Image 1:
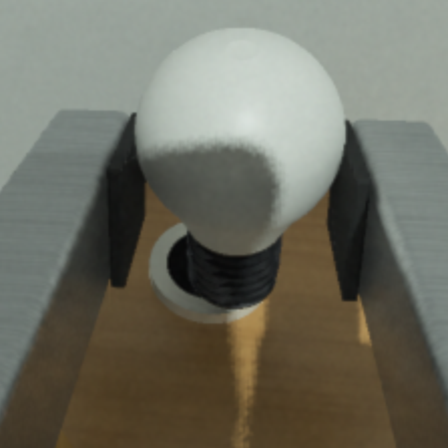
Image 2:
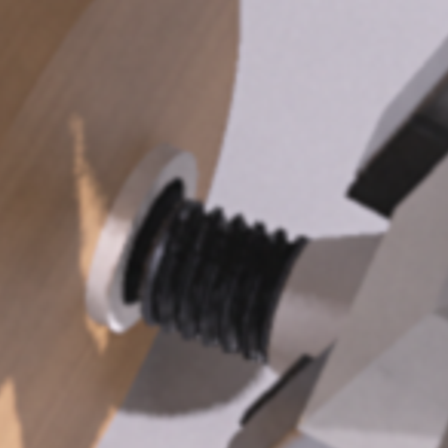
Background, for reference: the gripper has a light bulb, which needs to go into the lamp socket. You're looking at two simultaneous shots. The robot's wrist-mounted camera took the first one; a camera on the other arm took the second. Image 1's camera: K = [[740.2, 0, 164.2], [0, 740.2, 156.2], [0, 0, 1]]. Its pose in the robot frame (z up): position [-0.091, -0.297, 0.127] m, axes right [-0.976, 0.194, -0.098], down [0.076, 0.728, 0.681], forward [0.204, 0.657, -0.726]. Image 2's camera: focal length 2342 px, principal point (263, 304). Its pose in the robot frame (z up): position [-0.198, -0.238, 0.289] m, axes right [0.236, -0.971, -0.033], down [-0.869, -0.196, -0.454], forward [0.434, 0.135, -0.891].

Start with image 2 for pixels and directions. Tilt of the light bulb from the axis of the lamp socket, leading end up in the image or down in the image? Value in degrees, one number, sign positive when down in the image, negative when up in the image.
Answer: 4

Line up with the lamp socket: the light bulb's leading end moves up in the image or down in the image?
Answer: up

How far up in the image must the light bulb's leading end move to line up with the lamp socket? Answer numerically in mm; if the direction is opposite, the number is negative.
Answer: 1.6

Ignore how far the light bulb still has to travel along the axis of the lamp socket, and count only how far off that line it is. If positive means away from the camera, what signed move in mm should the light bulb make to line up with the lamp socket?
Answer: +6.7 mm

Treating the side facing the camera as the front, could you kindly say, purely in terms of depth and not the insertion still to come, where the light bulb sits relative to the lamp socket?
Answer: In front of it
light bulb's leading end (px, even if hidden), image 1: (232, 273)
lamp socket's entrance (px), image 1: (210, 263)
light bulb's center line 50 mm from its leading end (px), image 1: (241, 62)
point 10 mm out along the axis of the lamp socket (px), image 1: (213, 229)
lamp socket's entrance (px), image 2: (153, 242)
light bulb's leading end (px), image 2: (166, 261)
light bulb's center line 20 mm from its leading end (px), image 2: (319, 312)
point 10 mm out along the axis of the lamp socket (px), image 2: (226, 271)
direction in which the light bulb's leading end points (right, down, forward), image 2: [-0.92, -0.31, 0.24]
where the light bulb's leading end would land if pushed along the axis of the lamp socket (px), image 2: (134, 248)
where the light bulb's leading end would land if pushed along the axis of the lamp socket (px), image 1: (231, 287)
